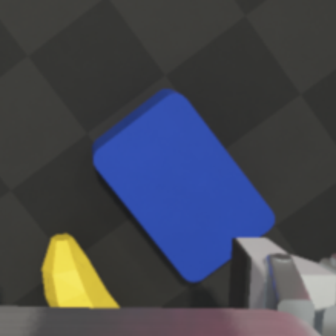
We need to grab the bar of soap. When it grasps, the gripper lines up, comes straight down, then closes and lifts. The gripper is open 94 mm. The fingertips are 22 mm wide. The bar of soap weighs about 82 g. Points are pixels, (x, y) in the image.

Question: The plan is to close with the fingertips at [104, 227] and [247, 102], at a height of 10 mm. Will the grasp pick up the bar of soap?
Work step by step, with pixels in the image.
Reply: Way in: clear.
The fingers overlap it by 14 mm from their tips.
Width at the pads: 54 mm
Once gripped, the pads press on it head-on.
Weight: about 82 g
Center of mass: [180, 183], 8 mm horizontally from the middle of where it's gripped
The pads can hold that.
Answer: Yes
